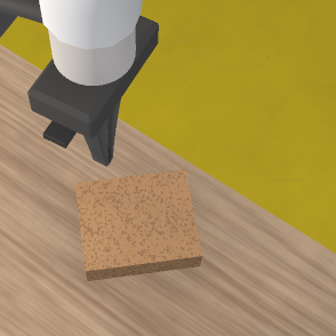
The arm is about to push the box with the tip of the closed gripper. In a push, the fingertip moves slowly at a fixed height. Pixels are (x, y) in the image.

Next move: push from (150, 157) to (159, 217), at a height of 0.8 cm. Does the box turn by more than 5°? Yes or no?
Yes

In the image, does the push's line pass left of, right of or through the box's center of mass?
Right of it

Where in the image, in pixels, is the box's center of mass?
(137, 224)

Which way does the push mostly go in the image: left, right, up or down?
down
